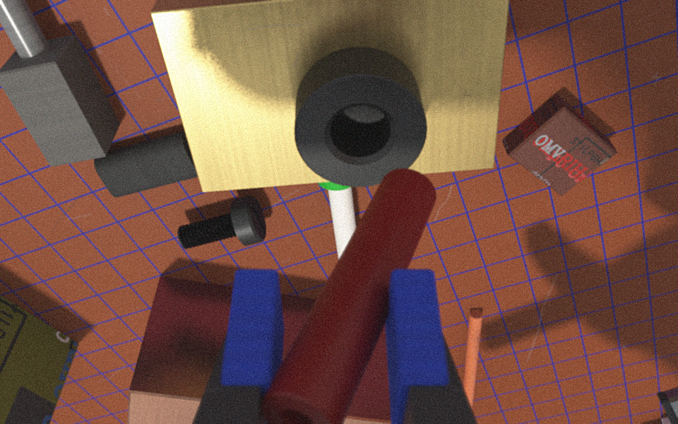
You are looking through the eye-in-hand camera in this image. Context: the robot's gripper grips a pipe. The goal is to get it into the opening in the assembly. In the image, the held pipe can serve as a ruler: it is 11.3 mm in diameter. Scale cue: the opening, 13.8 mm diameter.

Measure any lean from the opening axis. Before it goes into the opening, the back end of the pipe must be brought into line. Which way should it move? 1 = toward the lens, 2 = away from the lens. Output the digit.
2
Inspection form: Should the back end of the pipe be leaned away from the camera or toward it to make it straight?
The back end should be leaned 4.6° away from the camera.
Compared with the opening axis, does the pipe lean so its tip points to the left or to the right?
right
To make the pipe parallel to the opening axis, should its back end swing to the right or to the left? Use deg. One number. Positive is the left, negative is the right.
-21.5
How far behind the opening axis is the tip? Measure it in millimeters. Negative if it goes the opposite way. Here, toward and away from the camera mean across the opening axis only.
-1
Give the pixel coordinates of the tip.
[408, 192]
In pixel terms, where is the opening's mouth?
[360, 135]
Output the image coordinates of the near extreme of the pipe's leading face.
[406, 168]
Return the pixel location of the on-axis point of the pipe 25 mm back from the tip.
[367, 277]
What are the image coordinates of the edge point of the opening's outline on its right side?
[391, 130]
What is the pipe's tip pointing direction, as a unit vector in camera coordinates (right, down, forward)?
[0.36, -0.59, 0.72]
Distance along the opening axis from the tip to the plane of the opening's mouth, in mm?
24 mm
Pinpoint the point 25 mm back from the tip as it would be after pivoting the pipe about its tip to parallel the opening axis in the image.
[424, 286]
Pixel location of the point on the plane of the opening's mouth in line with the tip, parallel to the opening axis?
[396, 127]
